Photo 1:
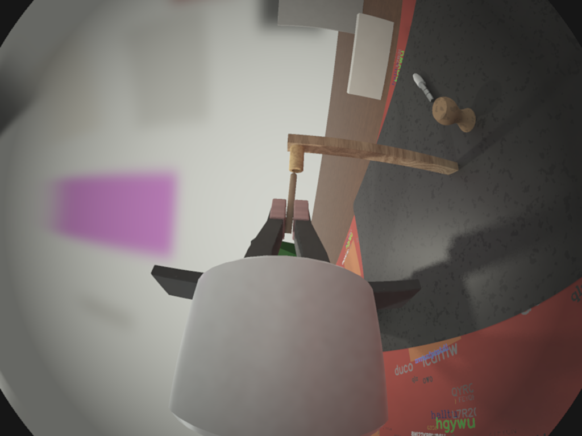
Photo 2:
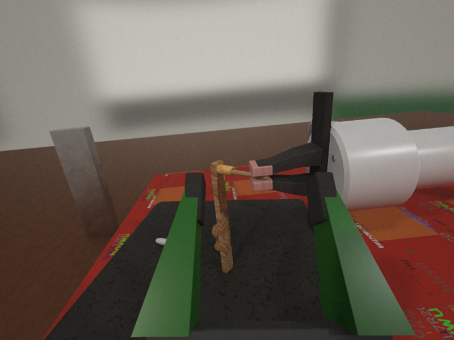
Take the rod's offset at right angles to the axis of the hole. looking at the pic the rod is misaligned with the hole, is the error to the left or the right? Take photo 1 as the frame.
to the left
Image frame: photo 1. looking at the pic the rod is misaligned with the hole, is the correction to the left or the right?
to the right
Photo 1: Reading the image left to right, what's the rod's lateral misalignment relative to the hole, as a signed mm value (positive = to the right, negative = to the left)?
-1 mm
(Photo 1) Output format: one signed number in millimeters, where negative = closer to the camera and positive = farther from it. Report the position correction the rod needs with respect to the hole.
-4
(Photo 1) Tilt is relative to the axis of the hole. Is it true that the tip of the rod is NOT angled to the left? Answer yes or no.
yes
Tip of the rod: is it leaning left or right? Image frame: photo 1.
Right.
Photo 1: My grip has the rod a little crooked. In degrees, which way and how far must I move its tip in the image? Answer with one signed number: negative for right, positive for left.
2°
